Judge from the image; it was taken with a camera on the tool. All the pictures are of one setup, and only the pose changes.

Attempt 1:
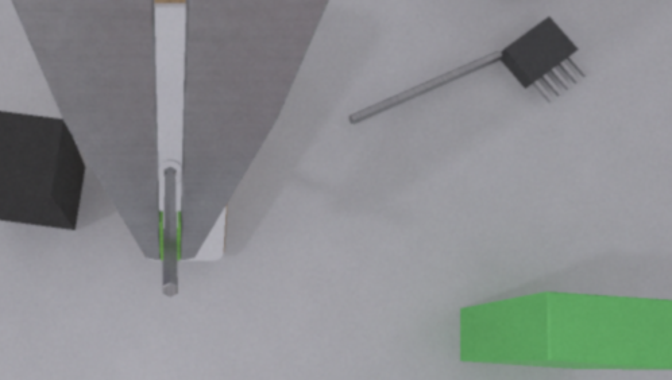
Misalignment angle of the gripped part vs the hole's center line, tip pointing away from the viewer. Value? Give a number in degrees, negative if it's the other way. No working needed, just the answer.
0
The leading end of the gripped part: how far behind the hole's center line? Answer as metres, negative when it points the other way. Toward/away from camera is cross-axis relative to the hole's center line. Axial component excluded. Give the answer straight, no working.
0.0000
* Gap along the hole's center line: 0.0043 m

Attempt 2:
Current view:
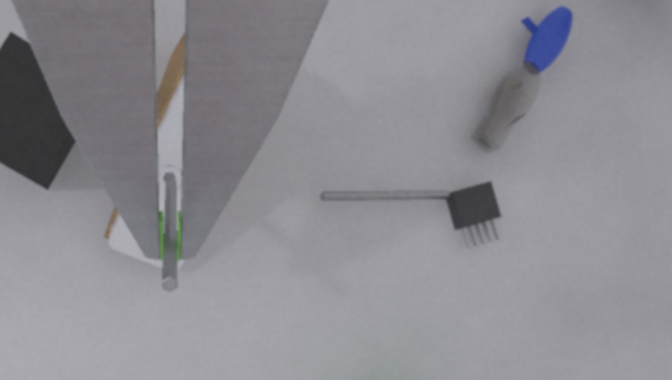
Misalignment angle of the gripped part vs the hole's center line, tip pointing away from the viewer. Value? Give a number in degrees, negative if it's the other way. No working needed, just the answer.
+3
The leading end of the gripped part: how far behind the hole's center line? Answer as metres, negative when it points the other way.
-0.0012
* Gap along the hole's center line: 0.0081 m
